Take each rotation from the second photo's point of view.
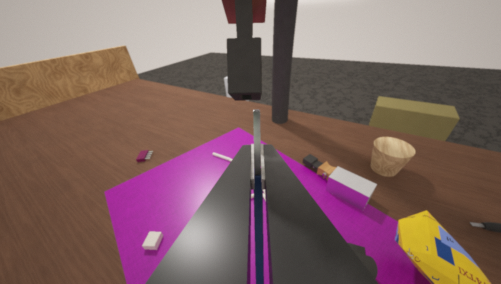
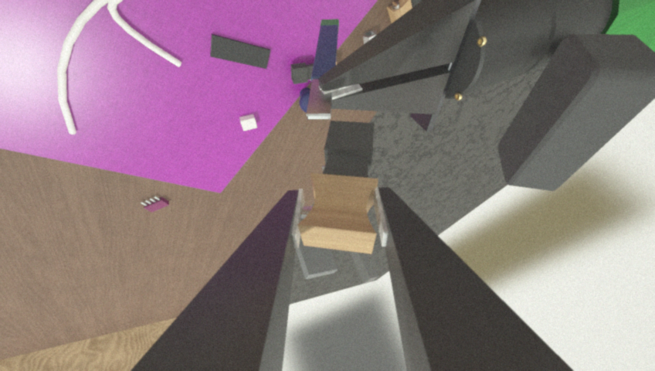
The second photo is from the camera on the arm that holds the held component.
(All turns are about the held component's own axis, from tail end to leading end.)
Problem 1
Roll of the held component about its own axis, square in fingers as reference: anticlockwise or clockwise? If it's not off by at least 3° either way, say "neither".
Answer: neither

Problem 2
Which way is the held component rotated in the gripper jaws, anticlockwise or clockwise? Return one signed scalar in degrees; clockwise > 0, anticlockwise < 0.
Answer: 0
